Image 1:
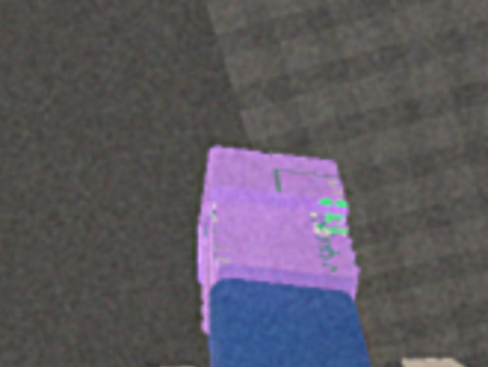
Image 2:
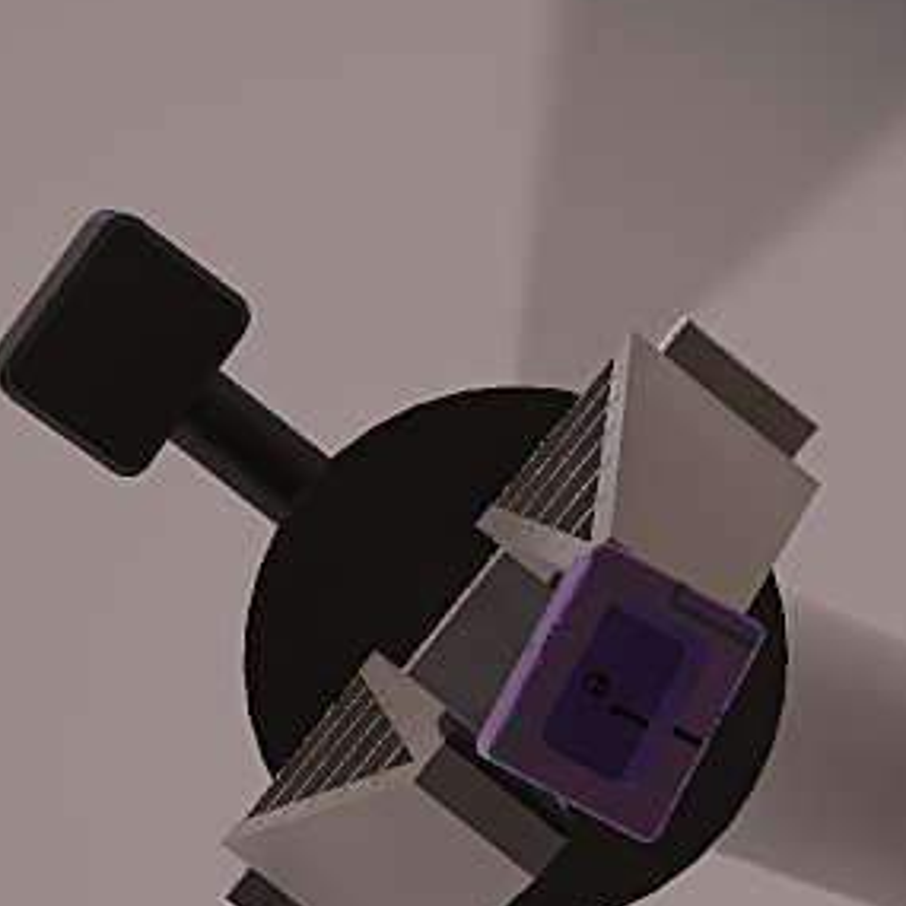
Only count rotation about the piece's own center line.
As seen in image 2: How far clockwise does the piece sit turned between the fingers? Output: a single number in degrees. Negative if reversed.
-11
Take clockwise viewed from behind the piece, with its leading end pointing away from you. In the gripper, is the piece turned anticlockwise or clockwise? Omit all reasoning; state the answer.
clockwise
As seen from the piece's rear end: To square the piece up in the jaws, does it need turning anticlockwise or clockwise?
anticlockwise
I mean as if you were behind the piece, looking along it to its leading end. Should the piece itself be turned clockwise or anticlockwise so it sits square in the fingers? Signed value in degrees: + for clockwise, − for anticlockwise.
-11
